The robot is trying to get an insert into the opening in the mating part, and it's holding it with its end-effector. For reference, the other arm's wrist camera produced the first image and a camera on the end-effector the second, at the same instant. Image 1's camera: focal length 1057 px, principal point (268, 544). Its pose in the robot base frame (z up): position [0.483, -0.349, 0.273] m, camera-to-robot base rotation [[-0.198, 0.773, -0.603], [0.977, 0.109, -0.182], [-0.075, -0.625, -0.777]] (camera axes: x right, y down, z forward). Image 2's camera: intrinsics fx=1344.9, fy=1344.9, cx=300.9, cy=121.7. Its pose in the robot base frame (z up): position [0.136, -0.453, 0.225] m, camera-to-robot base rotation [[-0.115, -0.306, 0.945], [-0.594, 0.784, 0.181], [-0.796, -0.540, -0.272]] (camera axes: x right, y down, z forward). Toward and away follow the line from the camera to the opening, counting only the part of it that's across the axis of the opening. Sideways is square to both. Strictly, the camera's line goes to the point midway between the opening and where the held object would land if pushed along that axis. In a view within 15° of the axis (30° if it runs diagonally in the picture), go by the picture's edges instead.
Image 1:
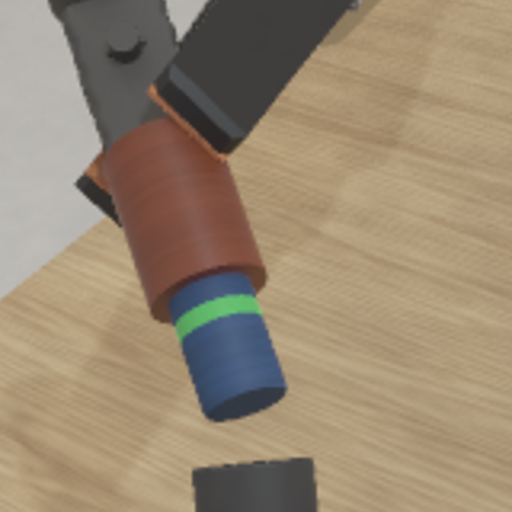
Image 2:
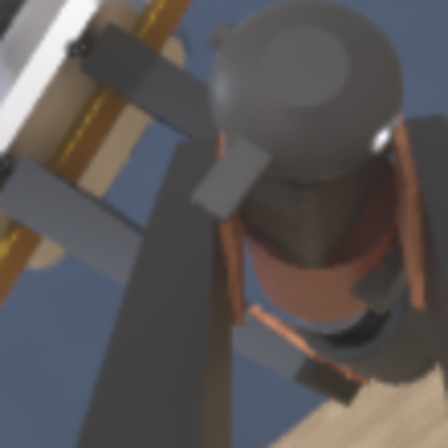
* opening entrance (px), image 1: (252, 463)
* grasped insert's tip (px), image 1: (246, 404)
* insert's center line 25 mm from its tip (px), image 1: (204, 280)
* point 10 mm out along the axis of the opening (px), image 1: (247, 407)
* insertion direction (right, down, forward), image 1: [0.09, 0.99, 0.10]
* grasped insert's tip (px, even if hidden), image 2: (327, 289)
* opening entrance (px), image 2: (347, 300)
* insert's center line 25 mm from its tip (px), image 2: (322, 247)
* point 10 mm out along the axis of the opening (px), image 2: (328, 289)
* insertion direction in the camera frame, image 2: [0.38, 0.32, 0.87]
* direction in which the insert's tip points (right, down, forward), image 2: [0.04, 0.38, 0.92]
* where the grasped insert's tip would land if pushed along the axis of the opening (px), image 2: (348, 301)
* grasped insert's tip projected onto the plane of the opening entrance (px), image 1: (252, 463)
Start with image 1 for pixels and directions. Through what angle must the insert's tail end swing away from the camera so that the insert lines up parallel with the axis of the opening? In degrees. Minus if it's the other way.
-15.0
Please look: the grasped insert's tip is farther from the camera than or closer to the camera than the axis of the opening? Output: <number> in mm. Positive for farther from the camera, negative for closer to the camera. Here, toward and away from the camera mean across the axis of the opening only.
0.1
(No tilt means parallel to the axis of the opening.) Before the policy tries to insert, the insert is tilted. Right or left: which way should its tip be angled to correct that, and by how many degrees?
Left, 13.0 degrees
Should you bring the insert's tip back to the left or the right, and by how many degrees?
The left, 13.0°
